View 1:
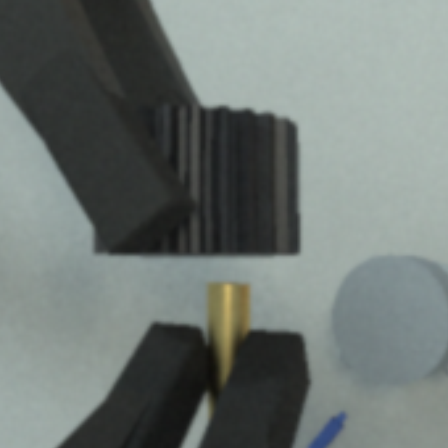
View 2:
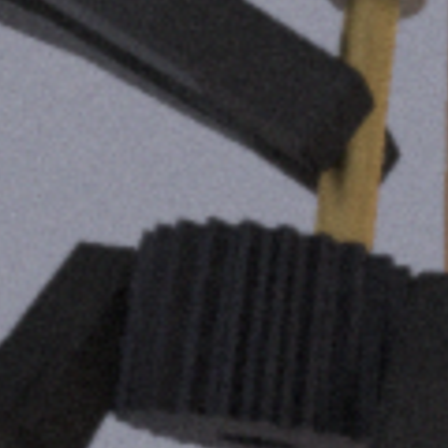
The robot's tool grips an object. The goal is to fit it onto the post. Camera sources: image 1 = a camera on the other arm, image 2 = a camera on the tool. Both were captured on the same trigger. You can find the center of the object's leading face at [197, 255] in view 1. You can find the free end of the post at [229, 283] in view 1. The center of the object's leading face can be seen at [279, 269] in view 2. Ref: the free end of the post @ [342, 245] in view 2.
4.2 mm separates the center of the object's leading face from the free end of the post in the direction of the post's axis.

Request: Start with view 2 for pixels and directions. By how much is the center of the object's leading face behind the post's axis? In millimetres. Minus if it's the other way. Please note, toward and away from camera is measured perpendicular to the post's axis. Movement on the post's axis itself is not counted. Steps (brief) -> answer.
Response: View 2: leading end at [279, 269], post at [342, 245]
View 1: leading end at [197, 255], post at [229, 283]
Let g be the gap along the axis, d the offset away from view 2's camera, and s the offset to the right in view 2
s ≈ -6.8 mm
In view 2 it looks 3.7 mm out along the axis: 0.97 g + 0.26 d + 0.01 s = 3.7
In view 1 it looks -5.0 mm across the axis (right is positive): 0.82 d + 0.58 s = -5.0
Solving: g = 4.2 mm, d = -1.3 mm
Answer: -1.3

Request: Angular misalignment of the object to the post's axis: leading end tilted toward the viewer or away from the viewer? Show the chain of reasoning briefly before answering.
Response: If it were straight, the object would be seen about 77° from end-on
It's seen about 74° from end-on
Its tail end leans 77 - 74 = 3° toward the viewer, so its leading end points away from the viewer
Answer: away

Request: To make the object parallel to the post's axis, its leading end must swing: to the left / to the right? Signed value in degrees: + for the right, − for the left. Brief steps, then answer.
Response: Leading end at [279, 269]
10 mm back along its center line: [269, 355]
If it were straight, that would be at [269, 356]
The difference has a component of 0.4 px to the left
At about 9.22 px/mm, that's 0.4 / 9.22 = 0.0 mm
Its tail end leans asin(0.0 / 10) = 0° that way
Answer: 0
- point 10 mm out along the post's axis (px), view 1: [230, 220]
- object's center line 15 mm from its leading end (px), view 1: [196, 157]
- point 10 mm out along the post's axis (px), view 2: [334, 330]
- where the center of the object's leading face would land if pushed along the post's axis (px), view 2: [283, 233]
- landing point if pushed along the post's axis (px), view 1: [196, 283]

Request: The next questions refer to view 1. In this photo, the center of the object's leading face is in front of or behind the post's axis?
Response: in front

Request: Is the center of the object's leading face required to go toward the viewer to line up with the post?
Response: no
